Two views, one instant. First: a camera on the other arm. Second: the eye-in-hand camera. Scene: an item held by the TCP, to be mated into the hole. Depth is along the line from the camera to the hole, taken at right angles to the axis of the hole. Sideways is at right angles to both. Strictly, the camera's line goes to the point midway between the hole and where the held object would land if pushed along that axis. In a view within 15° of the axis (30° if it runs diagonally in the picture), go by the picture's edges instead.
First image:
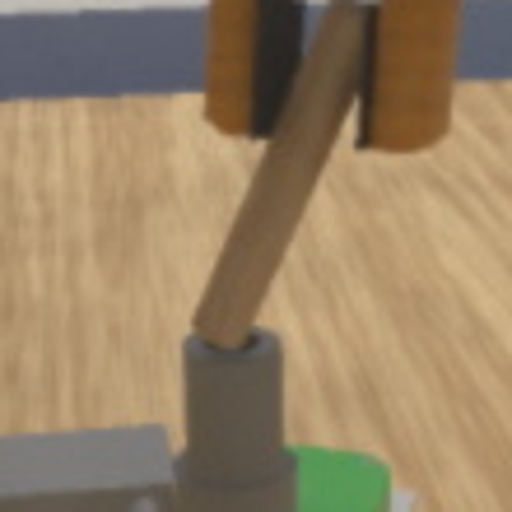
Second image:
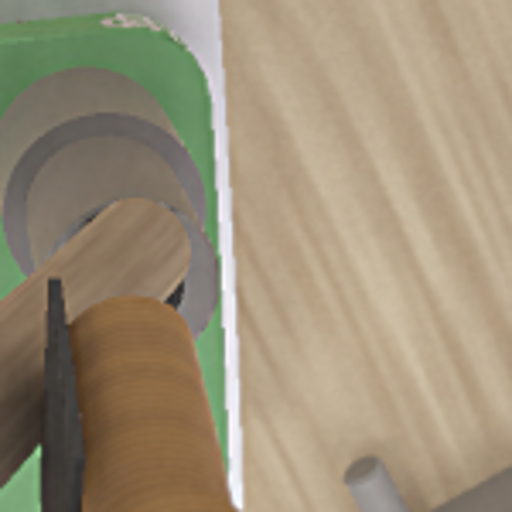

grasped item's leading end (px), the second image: (139, 248)
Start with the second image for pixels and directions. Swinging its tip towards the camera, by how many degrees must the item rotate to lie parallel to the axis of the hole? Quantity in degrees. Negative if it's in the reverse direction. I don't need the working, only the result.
10
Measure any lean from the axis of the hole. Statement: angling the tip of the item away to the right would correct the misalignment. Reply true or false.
false
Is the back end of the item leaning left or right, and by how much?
Left, 23°
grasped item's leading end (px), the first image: (218, 330)
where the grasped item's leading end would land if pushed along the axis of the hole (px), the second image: (134, 235)
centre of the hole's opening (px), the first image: (231, 341)
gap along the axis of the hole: 3.1 mm
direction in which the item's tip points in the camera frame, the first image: [-0.36, 0.74, 0.56]
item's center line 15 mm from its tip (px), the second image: (73, 316)
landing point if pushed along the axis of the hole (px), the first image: (219, 351)
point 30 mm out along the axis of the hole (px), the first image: (226, 124)
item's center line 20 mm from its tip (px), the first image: (273, 205)
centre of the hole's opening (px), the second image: (132, 287)
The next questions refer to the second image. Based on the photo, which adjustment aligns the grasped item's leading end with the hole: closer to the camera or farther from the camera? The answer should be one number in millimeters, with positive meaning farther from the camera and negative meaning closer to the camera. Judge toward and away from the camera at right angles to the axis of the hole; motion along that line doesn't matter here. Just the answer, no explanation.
3.9
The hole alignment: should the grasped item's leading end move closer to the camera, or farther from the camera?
farther
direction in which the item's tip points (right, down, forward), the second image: [0.41, -0.35, 0.85]
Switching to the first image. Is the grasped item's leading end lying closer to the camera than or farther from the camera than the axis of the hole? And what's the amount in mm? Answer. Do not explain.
3.9 mm closer
